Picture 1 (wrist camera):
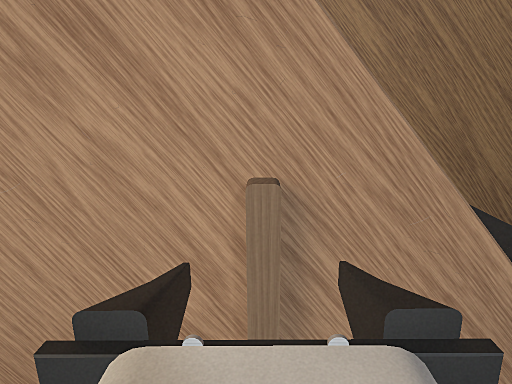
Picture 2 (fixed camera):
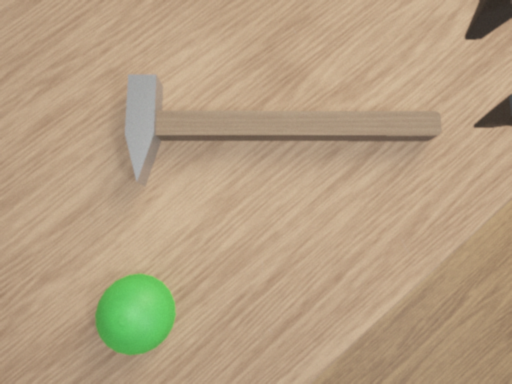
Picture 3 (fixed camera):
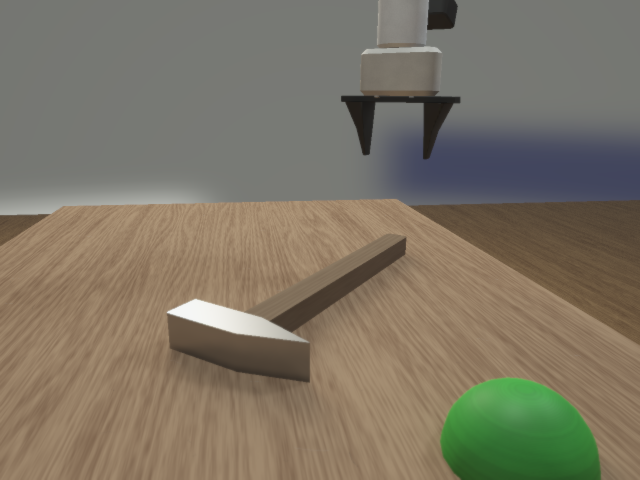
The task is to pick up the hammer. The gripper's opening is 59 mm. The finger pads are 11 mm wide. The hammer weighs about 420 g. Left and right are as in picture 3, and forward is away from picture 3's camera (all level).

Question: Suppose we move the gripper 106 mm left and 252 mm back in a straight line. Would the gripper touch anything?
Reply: No.
